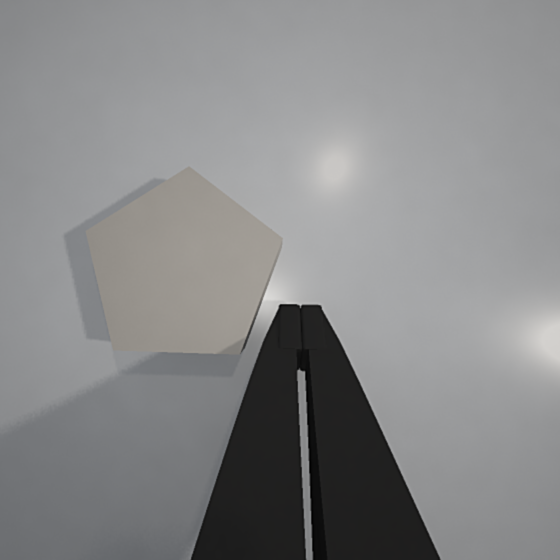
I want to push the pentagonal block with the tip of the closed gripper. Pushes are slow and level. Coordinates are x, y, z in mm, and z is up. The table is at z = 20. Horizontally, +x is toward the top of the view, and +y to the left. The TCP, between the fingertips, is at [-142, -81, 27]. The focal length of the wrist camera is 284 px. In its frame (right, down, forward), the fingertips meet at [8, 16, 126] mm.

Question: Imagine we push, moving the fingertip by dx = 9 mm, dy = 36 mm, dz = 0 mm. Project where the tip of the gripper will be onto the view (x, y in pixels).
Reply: [217, 296]

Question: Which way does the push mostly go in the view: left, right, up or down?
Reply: left

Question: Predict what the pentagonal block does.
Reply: It slides, and turns clockwise by about 15° (seen from above).

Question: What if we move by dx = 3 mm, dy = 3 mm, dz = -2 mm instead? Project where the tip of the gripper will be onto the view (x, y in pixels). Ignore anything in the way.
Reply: [291, 309]

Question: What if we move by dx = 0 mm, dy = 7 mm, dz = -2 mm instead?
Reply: [283, 316]

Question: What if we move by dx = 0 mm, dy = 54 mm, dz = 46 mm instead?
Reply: [120, 322]

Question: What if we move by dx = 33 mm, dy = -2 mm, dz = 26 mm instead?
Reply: [308, 227]

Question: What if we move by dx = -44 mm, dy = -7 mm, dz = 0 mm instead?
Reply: [316, 419]
